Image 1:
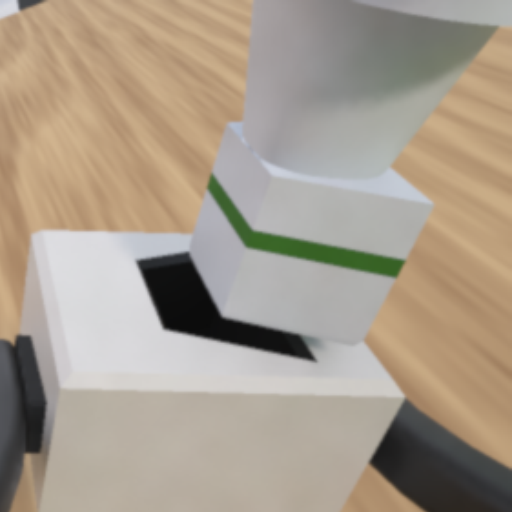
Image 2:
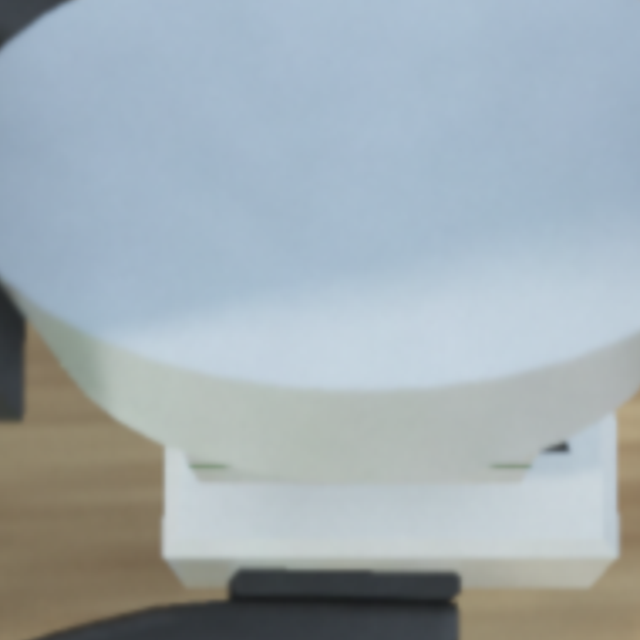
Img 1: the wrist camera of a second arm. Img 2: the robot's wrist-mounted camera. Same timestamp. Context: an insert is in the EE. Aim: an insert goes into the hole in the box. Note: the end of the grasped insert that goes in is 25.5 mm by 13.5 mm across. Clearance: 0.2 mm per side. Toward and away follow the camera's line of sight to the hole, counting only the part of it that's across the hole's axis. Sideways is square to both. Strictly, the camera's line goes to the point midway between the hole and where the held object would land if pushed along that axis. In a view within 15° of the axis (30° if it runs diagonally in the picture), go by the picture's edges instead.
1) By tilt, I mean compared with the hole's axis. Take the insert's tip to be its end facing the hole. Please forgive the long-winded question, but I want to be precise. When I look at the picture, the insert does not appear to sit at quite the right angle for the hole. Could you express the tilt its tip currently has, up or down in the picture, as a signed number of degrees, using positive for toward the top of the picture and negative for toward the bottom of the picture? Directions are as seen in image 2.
+2°
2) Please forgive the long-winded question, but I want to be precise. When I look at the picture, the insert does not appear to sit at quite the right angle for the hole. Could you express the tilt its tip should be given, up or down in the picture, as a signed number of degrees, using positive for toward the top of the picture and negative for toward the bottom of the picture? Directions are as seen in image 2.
-2°
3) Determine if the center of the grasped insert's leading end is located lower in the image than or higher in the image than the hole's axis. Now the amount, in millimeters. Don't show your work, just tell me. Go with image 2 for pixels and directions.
Lower, 4.2 mm
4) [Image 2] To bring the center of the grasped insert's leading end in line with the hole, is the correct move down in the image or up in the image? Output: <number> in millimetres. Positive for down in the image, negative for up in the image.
-4.2
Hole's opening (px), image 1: (211, 294)
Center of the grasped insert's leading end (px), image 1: (258, 286)
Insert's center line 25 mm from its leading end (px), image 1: (346, 59)
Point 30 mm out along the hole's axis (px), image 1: (294, 25)
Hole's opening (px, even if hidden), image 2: (392, 357)
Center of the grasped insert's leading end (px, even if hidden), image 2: (359, 401)
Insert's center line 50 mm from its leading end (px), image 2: (360, 232)
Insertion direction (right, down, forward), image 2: [0.00, 0.14, 0.99]
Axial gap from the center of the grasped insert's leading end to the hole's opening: 2.7 mm
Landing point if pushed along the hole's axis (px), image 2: (359, 408)
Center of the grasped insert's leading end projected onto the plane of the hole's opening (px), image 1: (251, 306)
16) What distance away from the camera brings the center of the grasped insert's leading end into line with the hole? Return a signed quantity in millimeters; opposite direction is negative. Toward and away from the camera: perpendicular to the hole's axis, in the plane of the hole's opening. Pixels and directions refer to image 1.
+0.7
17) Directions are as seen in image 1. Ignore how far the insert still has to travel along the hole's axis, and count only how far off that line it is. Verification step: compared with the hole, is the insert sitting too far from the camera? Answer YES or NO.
NO
